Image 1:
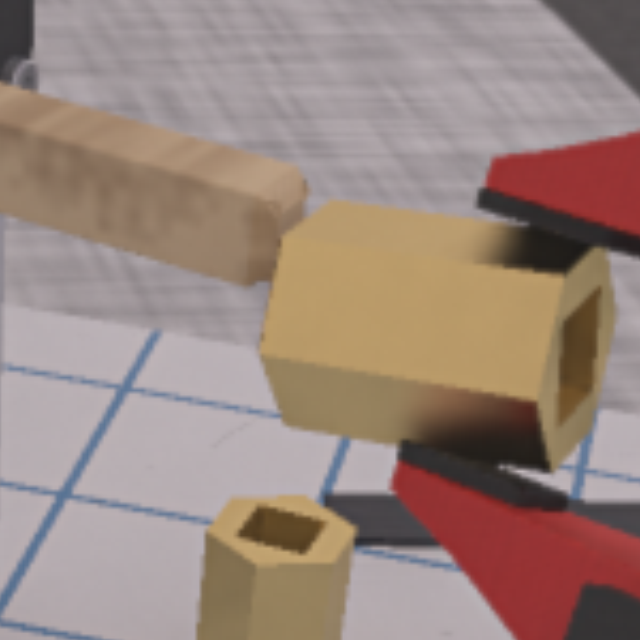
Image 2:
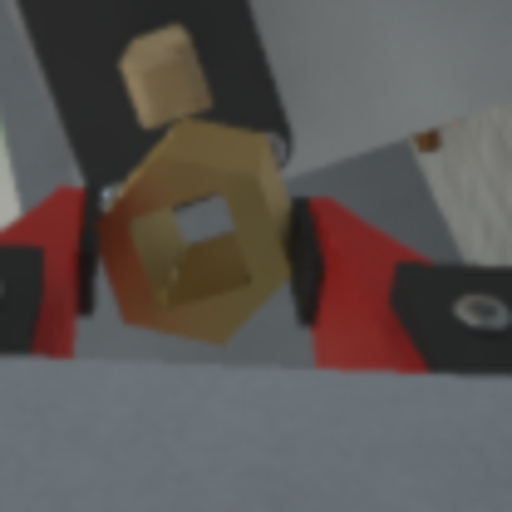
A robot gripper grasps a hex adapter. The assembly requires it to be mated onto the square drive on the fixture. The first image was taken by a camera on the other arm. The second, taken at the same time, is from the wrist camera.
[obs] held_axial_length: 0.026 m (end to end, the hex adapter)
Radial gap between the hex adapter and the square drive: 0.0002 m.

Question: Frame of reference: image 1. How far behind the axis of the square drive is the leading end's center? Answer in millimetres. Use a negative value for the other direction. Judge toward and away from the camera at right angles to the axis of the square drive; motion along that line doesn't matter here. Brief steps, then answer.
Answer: Leading end at (305, 313), square drive at (290, 232)
Gap along the axis ≈ 8.4 mm
Pushed straight on, it lands at (223, 288)
Its miss has a component of 50.1 px toward the viewer
Scale that way ≈ 4.11 px/mm
Offset = 50.1 / 4.11 = 12.2 mm
So: -12.2
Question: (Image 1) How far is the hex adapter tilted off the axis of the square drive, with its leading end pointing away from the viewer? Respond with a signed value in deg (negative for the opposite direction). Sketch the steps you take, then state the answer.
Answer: If it were straight, the hex adapter would be seen about 69° from end-on
It's seen about 67° from end-on
Its back end leans 69 - 67 = 2° toward the viewer, so its leading end points away from the viewer
So: 2
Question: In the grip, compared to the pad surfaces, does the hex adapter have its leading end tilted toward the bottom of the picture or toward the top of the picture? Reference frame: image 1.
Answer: down
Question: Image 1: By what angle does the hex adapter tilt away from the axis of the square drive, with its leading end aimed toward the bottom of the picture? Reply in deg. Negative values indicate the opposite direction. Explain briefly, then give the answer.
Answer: Leading end at (305, 313)
20 mm back along its center line: (513, 346)
If it were straight, that would be at (509, 375)
The difference has a component of 28.9 px toward the top of the picture
At about 11.84 px/mm, that's 28.9 / 11.84 = 2.4 mm
Its back end leans asin(2.4 / 20) = 7° that way, so its leading end points toward the bottom of the picture
So: 7
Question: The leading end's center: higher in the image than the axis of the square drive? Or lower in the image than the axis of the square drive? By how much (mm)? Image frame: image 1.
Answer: 6.6 mm lower
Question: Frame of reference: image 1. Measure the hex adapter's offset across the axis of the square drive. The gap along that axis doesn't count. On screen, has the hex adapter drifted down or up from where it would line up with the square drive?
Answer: Down
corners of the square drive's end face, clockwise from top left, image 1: (276, 205), (313, 180), (304, 257), (268, 284)
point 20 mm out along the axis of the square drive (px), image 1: (483, 288)
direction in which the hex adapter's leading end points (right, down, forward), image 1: [-0.89, -0.24, 0.38]
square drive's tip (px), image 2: (166, 85)
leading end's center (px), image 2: (210, 195)
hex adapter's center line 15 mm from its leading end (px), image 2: (199, 225)
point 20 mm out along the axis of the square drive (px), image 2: (167, 101)
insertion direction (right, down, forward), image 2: [0.02, -0.22, 0.98]
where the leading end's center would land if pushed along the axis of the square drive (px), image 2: (207, 183)
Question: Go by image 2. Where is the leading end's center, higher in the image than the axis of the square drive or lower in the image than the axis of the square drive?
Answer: lower
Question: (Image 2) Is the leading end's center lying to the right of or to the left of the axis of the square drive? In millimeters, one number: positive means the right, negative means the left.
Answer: 5.4
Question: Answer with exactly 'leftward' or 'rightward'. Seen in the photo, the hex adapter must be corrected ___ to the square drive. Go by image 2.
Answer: leftward
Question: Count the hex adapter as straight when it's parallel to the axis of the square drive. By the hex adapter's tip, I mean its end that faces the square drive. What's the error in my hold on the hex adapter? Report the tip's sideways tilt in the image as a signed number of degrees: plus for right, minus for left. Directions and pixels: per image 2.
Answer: 7°
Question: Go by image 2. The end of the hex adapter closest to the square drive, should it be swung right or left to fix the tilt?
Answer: It should be swung left.
